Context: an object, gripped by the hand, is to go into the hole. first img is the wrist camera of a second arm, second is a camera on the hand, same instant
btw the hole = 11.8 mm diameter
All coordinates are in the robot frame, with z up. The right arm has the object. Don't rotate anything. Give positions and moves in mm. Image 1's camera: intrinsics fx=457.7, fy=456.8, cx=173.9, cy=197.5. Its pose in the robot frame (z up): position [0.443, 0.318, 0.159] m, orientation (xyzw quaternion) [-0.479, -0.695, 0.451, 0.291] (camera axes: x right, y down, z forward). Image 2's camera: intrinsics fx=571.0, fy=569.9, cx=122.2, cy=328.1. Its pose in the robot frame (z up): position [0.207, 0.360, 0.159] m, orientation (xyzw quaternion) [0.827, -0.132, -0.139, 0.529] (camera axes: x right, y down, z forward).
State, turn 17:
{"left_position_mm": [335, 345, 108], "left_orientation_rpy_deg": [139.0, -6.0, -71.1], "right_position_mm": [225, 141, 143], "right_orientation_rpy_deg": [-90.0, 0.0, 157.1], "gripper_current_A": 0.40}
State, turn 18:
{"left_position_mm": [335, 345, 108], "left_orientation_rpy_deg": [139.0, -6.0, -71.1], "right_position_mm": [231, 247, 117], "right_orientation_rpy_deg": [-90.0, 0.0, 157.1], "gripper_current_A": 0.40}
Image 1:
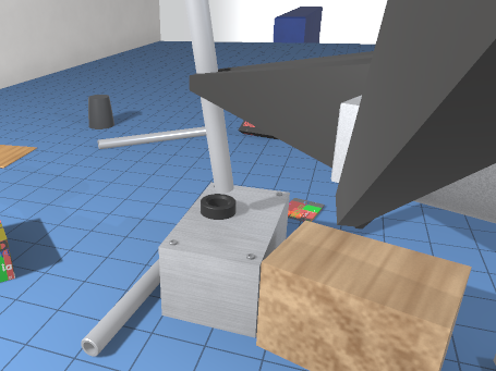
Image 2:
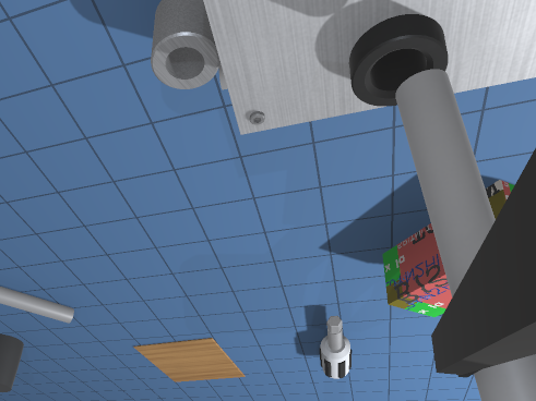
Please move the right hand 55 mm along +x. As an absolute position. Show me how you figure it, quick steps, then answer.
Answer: Now at [231, 247, 117]
Move by [55, 0, 0]
x: 231 + 55 = 286
y: 247 + 0 = 247
z: 117 + 0 = 117
Final answer: [286, 247, 117]
